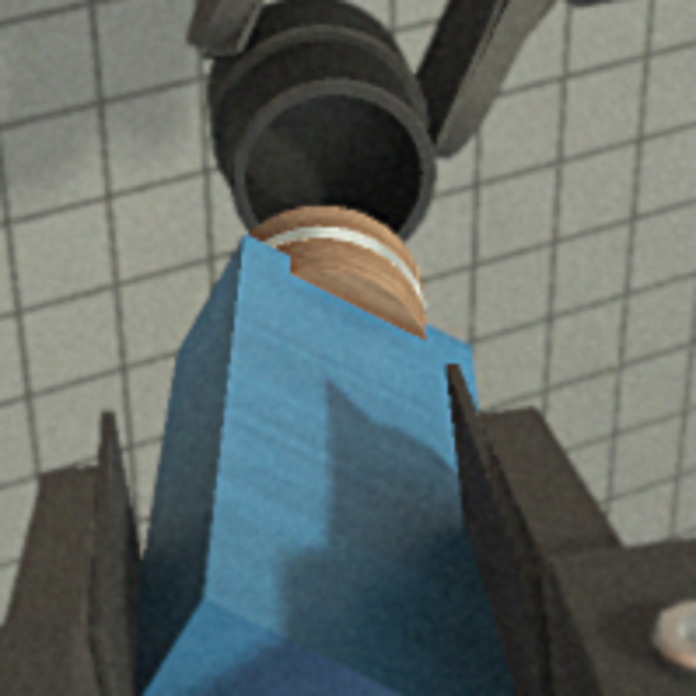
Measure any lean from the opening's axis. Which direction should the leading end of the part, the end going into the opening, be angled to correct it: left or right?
left
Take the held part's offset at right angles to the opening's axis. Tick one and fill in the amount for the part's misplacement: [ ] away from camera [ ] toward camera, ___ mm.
Toward camera, 2 mm
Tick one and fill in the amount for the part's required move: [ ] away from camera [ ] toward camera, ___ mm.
Away from camera, 2 mm
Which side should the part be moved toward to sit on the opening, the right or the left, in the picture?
right
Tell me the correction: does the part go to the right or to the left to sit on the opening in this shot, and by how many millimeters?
To the right, 3 millimeters
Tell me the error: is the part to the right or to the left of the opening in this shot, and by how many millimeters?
To the left, 3 millimeters
